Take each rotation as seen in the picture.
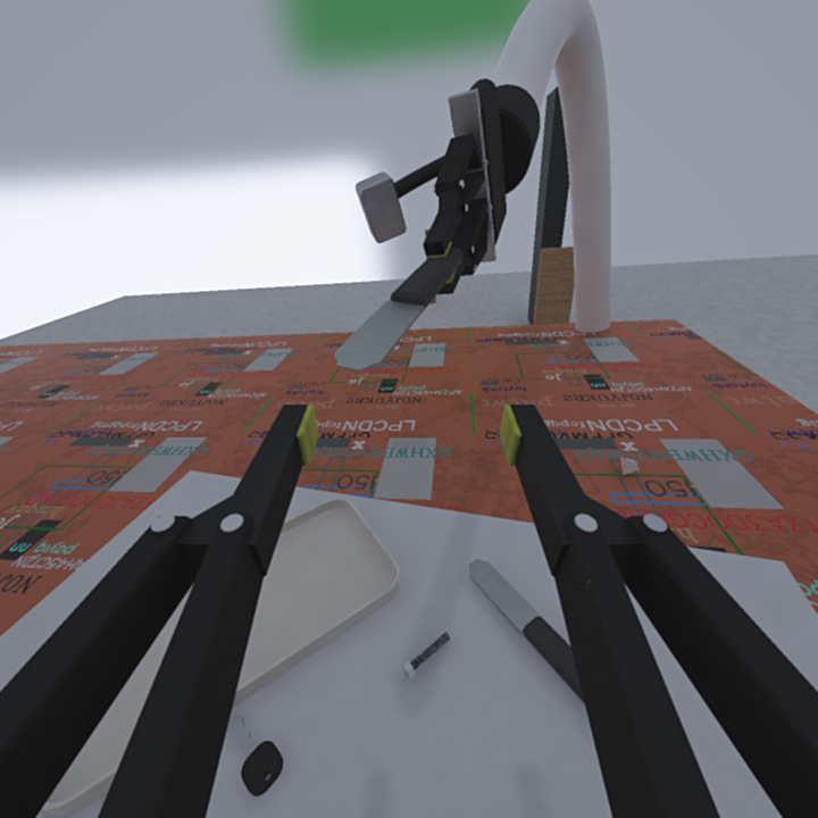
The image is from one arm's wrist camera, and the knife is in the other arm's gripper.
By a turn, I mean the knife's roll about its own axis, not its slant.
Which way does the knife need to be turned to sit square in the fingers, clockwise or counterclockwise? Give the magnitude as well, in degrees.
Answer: Counterclockwise, 12 degrees
